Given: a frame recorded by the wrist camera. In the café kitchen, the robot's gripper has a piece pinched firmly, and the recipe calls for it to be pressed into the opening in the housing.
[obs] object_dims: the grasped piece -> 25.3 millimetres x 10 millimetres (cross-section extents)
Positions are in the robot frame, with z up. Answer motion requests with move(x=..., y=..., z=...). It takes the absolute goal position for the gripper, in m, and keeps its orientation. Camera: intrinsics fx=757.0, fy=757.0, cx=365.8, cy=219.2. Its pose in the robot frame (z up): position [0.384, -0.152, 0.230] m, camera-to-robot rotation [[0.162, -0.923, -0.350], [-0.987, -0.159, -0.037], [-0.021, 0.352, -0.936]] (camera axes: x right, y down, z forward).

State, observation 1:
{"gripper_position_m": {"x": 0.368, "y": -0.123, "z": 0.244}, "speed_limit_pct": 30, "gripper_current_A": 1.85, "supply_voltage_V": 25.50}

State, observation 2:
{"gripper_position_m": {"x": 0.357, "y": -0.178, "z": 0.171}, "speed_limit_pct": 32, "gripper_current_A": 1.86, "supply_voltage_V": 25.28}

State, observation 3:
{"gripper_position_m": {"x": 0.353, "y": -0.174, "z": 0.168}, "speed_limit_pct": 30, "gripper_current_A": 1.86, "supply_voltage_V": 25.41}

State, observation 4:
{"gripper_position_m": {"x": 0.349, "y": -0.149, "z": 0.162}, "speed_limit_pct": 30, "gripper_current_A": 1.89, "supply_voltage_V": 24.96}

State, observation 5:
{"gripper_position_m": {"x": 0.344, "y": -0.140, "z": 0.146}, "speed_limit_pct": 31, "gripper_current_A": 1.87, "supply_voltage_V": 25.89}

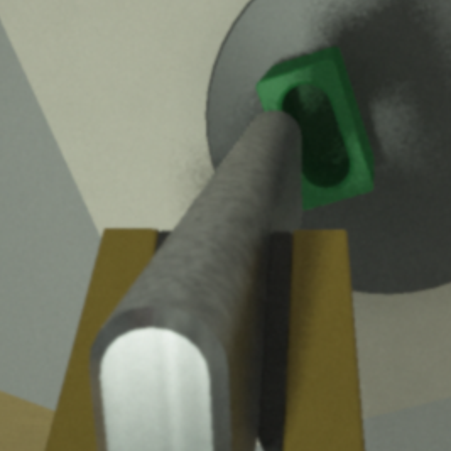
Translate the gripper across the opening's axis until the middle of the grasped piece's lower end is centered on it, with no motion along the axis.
move(x=0.338, y=-0.144, z=0.146)
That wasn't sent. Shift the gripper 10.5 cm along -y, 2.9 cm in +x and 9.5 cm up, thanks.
move(x=0.373, y=-0.245, z=0.241)
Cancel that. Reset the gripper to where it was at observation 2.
move(x=0.357, y=-0.178, z=0.171)
